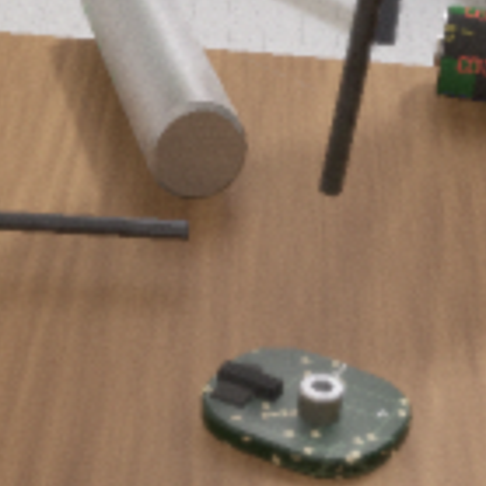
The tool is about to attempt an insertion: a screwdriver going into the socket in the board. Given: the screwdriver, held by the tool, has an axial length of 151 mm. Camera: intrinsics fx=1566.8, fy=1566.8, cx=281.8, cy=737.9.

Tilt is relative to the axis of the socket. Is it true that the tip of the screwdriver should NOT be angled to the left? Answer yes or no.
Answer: yes

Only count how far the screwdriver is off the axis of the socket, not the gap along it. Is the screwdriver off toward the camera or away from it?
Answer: toward

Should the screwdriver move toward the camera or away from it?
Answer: away

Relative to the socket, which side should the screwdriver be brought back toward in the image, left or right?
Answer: Right

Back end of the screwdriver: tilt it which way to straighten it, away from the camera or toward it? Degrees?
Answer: Toward the camera, 4.2°
